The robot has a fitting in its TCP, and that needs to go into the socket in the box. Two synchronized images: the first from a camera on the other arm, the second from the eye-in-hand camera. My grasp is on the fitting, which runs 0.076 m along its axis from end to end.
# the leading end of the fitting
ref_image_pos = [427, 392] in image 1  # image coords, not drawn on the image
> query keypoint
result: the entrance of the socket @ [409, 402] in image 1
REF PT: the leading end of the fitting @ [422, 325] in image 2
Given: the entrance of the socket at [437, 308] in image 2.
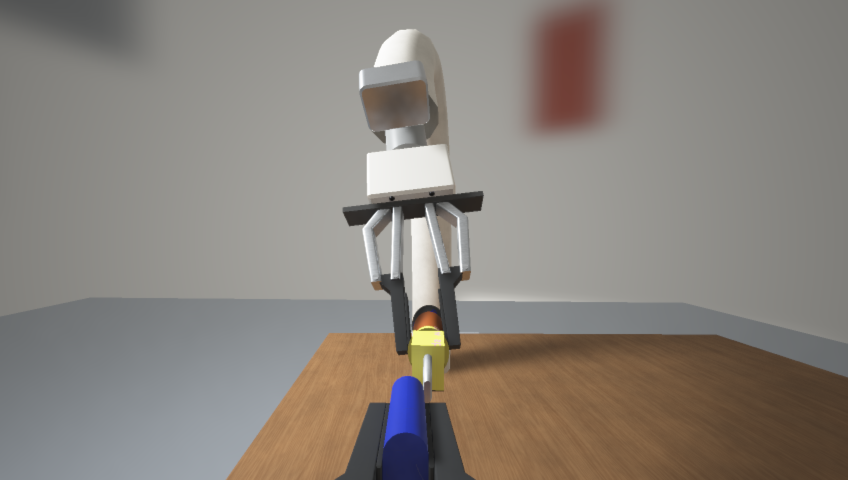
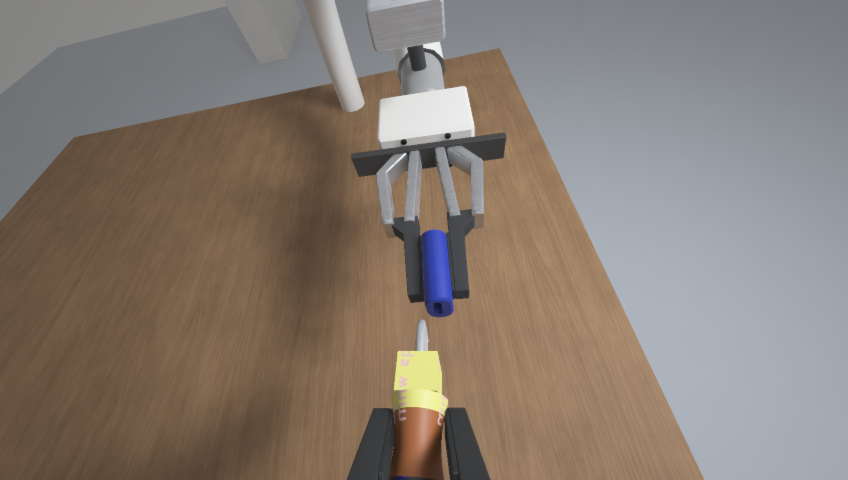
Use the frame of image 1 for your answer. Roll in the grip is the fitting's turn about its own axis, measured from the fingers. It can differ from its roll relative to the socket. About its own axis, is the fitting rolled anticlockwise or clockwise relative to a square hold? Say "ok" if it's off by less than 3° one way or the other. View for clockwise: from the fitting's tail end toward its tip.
Anticlockwise
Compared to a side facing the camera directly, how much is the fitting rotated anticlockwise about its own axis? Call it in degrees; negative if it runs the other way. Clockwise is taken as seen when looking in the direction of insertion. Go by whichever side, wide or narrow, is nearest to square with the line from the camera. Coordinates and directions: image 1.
-2
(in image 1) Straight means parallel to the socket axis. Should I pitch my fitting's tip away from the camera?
No.
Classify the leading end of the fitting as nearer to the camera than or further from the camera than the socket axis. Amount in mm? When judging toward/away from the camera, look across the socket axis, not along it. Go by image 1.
0.3 mm nearer
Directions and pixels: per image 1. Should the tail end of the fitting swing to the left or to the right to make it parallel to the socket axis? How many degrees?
4° left
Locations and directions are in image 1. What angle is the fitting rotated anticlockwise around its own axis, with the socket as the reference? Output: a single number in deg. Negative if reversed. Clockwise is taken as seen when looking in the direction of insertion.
0
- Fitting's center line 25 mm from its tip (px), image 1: [428, 364]
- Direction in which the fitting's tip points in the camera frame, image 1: [-0.06, 0.18, -0.98]
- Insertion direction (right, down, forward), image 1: [0.00, 0.00, -1.00]
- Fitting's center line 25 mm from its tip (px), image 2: [420, 371]
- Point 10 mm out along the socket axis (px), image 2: [439, 325]
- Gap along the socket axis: 9.2 mm
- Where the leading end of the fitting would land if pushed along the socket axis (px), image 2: [422, 309]
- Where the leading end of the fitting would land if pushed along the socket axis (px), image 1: [428, 401]
